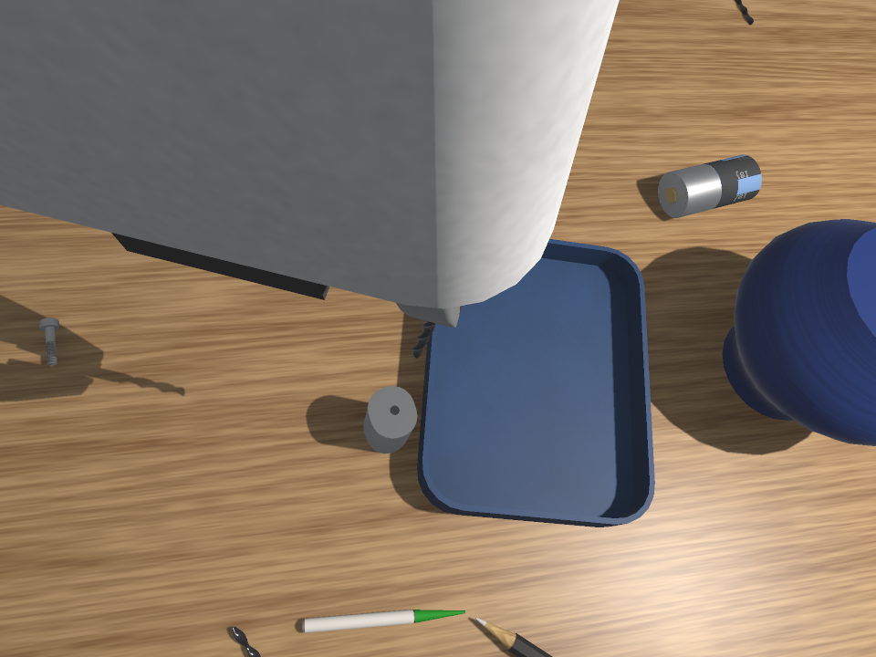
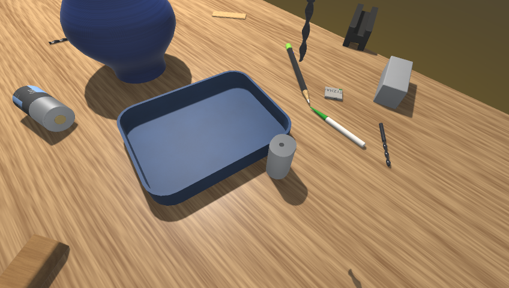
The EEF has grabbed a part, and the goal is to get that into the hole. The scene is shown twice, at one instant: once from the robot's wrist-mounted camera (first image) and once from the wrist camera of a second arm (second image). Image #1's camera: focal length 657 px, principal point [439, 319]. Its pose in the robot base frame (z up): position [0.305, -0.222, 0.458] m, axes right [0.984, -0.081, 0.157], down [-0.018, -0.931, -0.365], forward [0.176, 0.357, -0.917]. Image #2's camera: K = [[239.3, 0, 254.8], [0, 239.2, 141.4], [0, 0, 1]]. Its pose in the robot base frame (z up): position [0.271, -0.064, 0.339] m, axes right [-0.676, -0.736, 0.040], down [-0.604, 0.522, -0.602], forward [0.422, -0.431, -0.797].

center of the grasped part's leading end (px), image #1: [415, 352]
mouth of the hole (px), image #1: [394, 410]
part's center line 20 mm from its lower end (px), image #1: [427, 328]
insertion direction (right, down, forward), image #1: [-0.16, 0.37, 0.92]
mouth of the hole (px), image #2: [281, 144]
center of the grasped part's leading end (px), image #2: [301, 60]
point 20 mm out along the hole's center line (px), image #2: [285, 127]
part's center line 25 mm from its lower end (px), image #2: [309, 9]
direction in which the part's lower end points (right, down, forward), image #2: [0.01, 0.62, 0.79]
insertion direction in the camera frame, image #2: [-0.04, 0.60, 0.80]
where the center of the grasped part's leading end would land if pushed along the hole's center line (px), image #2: [282, 145]
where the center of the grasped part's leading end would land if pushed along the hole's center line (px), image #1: [393, 410]
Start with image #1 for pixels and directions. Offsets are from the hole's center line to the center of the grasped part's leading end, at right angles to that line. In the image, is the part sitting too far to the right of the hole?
No
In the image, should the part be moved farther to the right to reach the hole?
Yes
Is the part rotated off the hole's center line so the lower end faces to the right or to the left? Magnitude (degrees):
left, 2 deg
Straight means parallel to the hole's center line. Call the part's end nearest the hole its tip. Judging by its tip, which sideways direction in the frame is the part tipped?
Left
